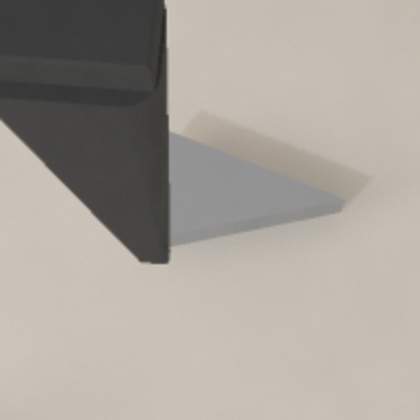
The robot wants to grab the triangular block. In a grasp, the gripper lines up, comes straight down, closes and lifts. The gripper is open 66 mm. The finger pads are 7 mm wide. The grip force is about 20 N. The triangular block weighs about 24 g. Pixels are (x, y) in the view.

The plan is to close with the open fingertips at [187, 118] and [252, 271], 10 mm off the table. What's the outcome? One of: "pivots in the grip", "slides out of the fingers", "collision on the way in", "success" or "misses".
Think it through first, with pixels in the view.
Way in: clear.
The fingers overlap it by 8 mm from their tips.
They meet a corner or a slope.
That's too steep for friction to hold.
Answer: slides out of the fingers
